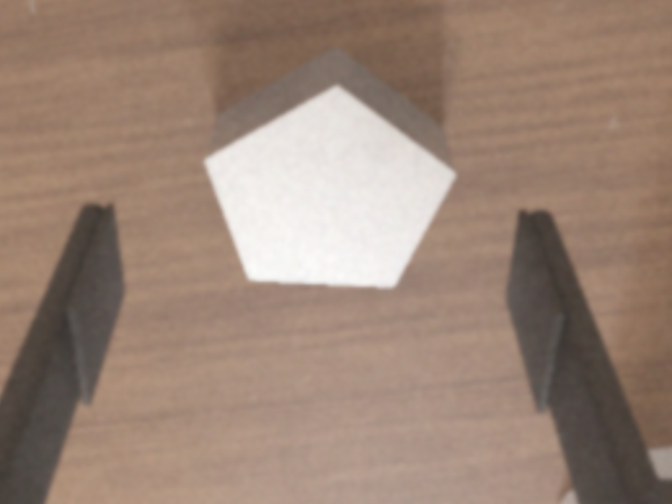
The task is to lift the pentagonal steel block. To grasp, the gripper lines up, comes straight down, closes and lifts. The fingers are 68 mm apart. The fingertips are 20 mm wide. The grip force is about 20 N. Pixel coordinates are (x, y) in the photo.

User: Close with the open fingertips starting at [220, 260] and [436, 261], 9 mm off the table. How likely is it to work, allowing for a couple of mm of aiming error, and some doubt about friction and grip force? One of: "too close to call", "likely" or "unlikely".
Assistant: too close to call
